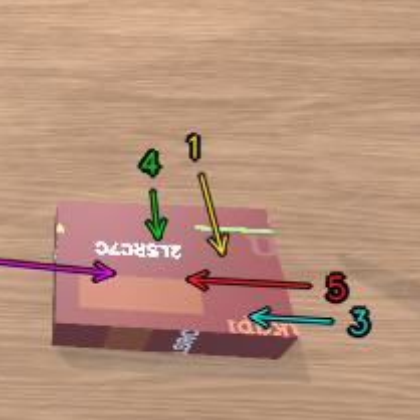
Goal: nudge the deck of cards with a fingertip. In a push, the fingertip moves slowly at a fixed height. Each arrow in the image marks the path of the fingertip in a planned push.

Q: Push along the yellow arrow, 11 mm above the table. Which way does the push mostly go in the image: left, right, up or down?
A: down

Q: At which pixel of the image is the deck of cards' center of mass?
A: [162, 275]

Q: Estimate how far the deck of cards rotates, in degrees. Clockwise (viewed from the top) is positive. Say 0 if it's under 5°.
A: 21
